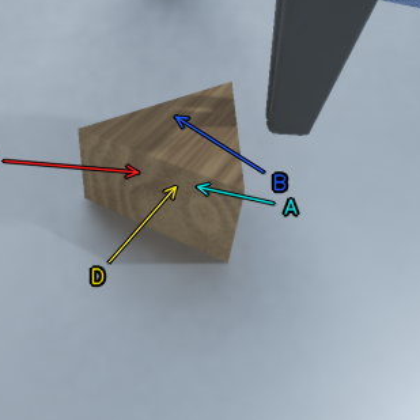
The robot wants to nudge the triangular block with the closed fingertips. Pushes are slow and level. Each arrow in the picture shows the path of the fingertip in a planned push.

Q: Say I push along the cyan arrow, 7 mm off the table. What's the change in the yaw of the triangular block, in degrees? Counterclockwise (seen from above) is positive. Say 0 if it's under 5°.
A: 0
